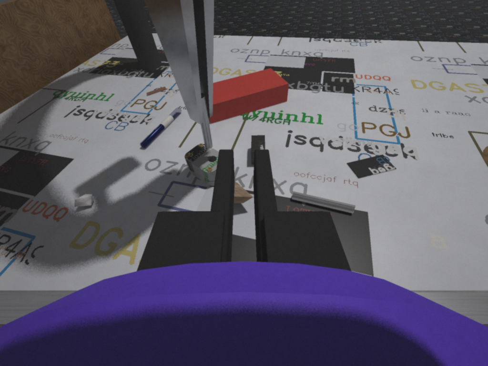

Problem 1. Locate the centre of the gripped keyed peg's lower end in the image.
(208, 145)

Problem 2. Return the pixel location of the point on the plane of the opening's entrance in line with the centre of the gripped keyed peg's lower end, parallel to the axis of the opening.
(211, 156)

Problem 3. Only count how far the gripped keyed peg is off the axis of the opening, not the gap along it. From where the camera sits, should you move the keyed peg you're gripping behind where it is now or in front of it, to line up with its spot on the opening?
In front

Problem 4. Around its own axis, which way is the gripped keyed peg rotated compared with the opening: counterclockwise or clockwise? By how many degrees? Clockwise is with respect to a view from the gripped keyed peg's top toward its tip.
Can't tell exactly from this view: probably between 16 degrees clockwise and 23 degrees counterclockwise. I'd look again from closer, or from another side.

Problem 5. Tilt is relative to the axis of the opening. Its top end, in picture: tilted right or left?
right

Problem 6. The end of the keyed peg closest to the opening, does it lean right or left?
It leans left.

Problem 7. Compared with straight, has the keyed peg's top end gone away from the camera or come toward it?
Toward

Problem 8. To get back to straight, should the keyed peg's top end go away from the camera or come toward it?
Away

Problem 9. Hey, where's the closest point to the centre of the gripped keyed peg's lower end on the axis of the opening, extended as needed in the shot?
(209, 148)
